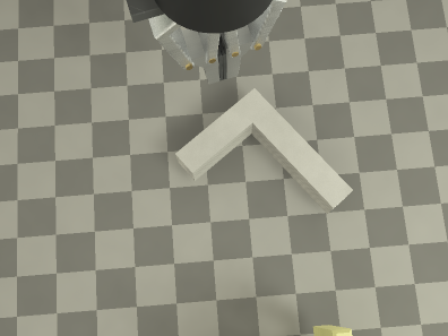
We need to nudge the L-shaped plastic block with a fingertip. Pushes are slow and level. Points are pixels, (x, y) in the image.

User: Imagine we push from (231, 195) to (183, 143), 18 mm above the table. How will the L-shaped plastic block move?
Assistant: It slides, and turns clockwise by about 25° (seen from above).
